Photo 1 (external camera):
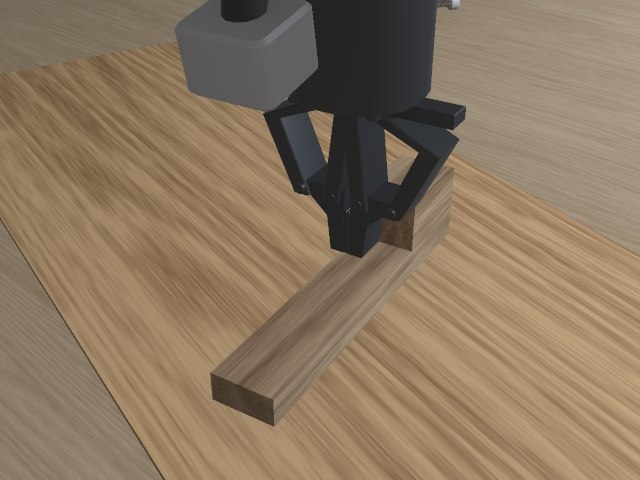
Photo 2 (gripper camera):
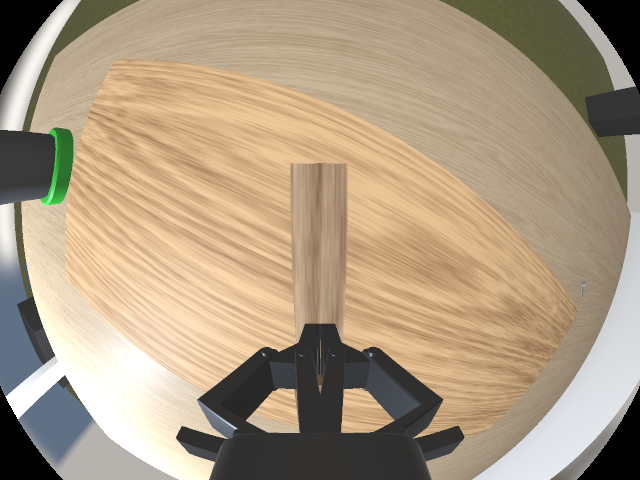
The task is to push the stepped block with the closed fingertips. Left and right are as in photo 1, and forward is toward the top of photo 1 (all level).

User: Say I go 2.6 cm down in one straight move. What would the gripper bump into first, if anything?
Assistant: The stepped block
